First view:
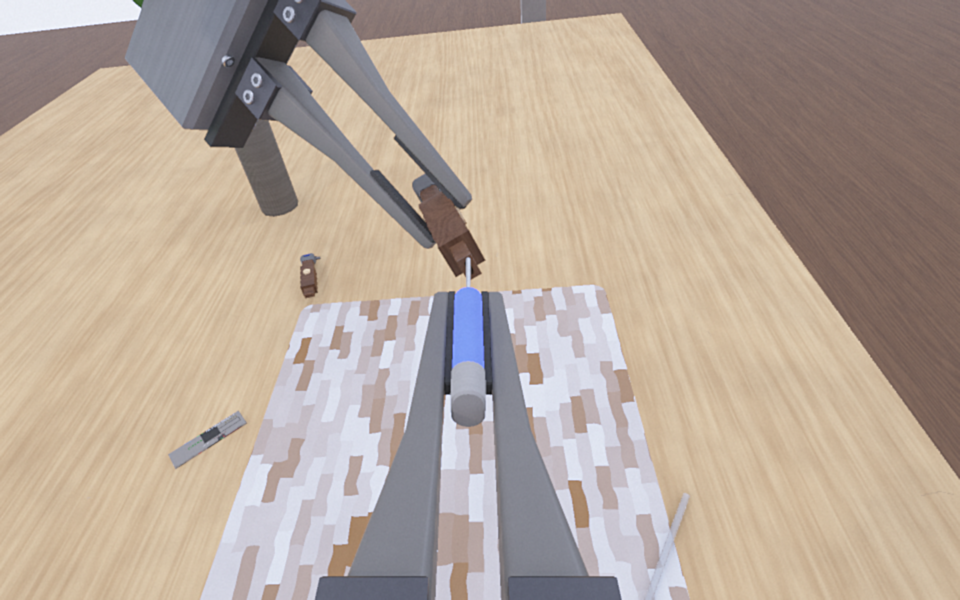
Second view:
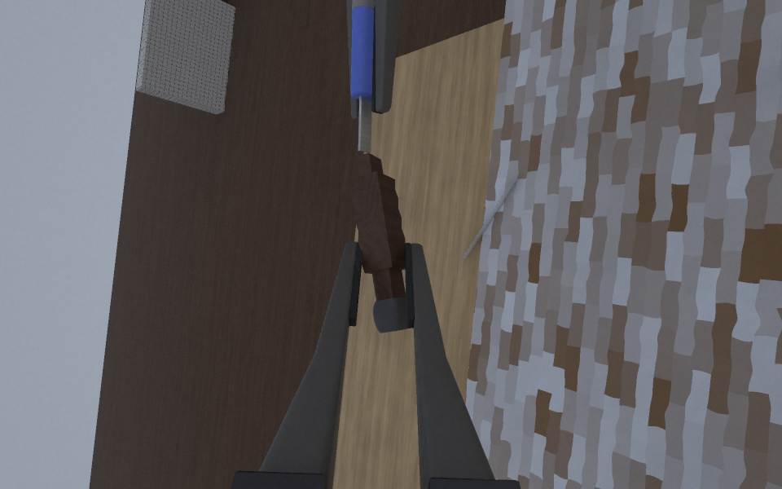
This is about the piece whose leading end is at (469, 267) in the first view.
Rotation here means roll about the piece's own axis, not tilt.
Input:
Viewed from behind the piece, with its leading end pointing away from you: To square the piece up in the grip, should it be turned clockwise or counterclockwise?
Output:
clockwise
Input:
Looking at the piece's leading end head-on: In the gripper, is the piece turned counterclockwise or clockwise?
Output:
clockwise
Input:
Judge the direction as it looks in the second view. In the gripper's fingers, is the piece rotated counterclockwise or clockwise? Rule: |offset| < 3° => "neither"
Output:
counterclockwise
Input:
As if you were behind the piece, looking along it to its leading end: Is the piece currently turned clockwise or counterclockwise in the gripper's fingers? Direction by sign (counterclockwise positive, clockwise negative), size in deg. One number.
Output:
29.0
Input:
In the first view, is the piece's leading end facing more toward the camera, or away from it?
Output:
toward
